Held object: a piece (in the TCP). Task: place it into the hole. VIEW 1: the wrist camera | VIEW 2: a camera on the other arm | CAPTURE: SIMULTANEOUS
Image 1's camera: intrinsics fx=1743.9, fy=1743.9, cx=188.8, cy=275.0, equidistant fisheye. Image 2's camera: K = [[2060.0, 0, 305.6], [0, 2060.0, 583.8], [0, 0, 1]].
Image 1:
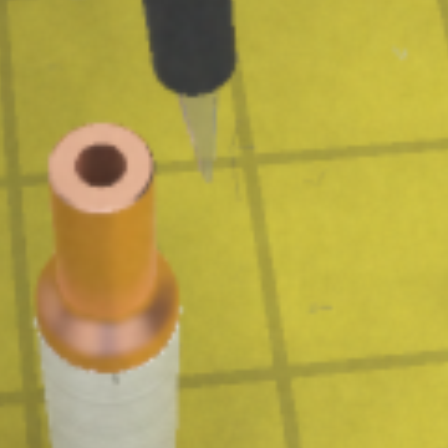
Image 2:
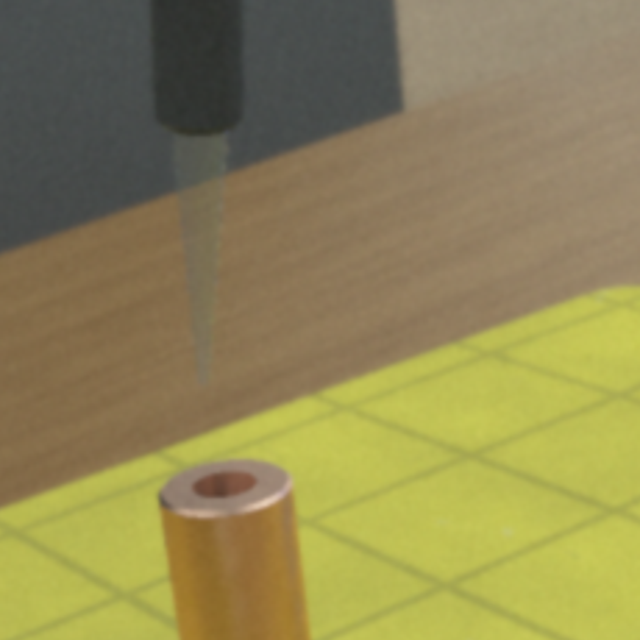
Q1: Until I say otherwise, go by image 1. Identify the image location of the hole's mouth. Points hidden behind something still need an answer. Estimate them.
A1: (101,165)
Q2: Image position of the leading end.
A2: (207,178)
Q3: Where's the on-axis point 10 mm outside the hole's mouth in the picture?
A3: (99,117)
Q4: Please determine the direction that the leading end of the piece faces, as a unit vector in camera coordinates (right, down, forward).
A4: [0.06, 0.40, 0.91]
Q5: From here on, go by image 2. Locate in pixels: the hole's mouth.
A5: (224,484)
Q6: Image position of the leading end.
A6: (203,383)
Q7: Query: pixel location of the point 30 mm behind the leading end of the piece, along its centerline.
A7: (198,74)
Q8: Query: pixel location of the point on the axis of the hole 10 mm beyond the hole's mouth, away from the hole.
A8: (210,383)
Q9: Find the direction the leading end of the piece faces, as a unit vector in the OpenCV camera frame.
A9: [-0.01, 0.89, 0.46]
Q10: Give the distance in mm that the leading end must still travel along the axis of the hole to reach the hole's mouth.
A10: 5.2 mm
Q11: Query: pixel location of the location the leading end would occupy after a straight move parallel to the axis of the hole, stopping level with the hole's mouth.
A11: (210,433)
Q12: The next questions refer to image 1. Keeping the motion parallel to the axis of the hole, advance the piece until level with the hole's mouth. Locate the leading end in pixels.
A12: (206,202)
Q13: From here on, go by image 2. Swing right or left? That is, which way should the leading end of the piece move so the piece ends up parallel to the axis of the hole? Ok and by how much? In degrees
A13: right, 6°
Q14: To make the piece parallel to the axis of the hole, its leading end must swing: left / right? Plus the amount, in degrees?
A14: right, 6°
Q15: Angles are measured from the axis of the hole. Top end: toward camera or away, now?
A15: toward
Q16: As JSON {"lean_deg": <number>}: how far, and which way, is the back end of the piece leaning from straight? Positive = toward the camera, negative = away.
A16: {"lean_deg": 2}
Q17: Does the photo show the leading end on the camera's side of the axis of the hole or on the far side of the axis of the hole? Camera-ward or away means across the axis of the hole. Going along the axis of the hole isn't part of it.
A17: far side
